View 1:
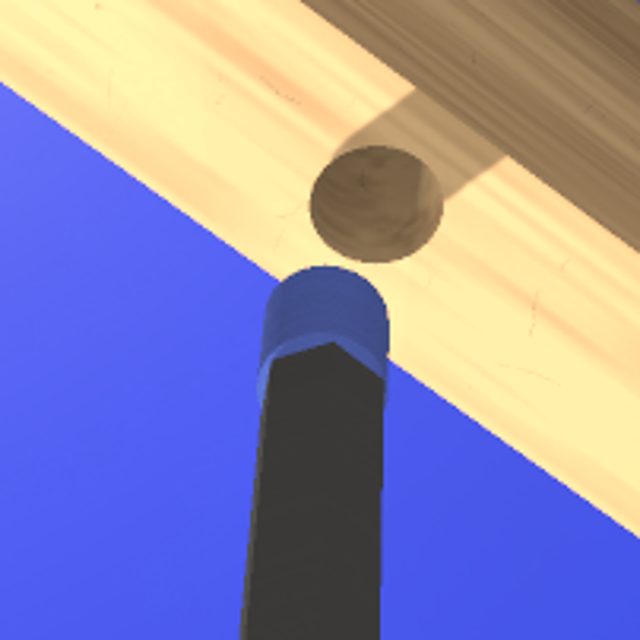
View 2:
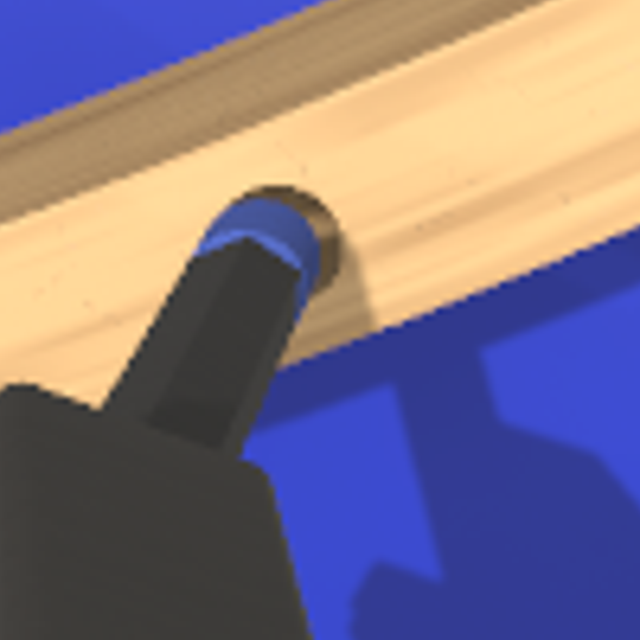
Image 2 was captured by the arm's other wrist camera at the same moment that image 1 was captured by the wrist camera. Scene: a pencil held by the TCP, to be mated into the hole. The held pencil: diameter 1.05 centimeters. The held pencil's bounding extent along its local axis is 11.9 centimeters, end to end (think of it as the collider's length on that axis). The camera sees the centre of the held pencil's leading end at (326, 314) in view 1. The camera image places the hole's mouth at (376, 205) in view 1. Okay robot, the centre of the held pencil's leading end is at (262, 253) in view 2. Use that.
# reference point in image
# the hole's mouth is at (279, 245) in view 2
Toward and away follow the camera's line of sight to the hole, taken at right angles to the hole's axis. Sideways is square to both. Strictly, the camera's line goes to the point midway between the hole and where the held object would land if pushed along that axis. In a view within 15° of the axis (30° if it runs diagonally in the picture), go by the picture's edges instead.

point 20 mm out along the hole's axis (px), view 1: (385, 339)
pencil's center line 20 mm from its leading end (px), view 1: (318, 461)
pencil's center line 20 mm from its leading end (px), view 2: (227, 323)
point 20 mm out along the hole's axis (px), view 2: (234, 315)
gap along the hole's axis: 15.8 mm
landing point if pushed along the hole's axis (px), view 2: (296, 201)
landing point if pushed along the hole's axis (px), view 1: (323, 210)
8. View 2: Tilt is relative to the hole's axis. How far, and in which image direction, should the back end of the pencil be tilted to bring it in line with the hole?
2° to the left
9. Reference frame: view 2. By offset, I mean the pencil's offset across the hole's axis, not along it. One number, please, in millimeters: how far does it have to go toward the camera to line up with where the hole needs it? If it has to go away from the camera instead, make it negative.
-4.7 mm
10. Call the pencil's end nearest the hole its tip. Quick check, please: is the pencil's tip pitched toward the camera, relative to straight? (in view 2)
No
